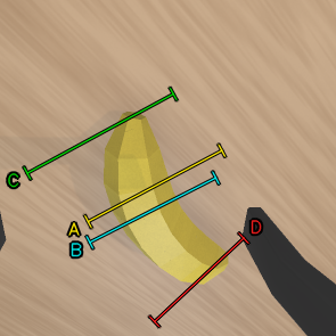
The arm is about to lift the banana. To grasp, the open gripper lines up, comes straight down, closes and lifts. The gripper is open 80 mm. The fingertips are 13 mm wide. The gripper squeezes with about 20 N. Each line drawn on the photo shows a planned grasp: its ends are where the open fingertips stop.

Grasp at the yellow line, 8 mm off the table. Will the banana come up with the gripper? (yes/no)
yes
